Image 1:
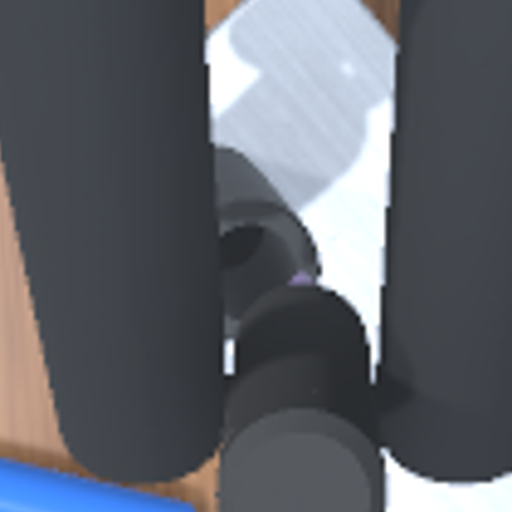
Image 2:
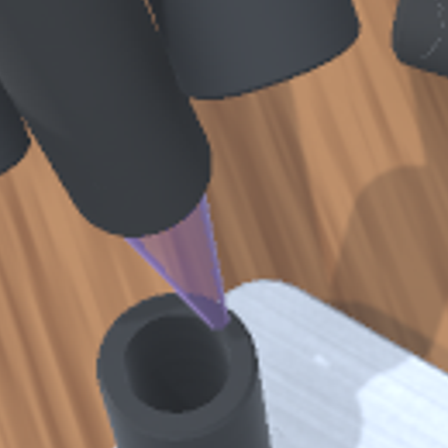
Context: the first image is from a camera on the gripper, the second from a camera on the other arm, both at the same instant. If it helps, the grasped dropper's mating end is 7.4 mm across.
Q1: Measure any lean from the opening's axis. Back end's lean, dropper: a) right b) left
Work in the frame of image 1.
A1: b
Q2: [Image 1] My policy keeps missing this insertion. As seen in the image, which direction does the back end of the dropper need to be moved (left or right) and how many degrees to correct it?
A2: Right, 8.0 degrees
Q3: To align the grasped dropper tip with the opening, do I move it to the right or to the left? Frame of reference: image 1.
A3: left
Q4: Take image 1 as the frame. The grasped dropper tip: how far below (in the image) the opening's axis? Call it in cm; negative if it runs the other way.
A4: -0.01
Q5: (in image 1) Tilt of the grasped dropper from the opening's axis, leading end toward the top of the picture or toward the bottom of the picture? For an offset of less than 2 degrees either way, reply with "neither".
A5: neither
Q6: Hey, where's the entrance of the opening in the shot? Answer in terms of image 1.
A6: [249, 273]
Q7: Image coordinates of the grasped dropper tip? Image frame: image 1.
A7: [301, 282]
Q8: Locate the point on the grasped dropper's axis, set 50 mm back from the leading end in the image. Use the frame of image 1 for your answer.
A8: [301, 460]
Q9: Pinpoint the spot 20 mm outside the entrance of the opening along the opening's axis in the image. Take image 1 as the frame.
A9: [282, 327]
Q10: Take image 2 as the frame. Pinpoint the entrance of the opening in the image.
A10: [176, 363]
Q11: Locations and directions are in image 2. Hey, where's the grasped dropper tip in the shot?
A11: [218, 320]
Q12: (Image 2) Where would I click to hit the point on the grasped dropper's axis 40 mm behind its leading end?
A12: [66, 29]
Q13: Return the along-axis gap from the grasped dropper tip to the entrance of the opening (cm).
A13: 0.47 cm
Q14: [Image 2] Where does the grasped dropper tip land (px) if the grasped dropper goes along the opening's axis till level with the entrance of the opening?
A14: [223, 348]
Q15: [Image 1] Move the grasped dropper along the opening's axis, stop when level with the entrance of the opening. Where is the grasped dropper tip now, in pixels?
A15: [293, 271]
